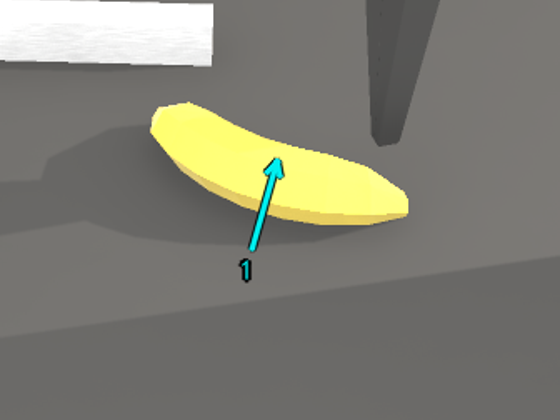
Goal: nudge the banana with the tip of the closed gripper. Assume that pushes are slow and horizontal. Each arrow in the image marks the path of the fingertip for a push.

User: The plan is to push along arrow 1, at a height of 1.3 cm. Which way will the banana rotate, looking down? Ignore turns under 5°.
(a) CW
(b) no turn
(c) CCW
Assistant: c
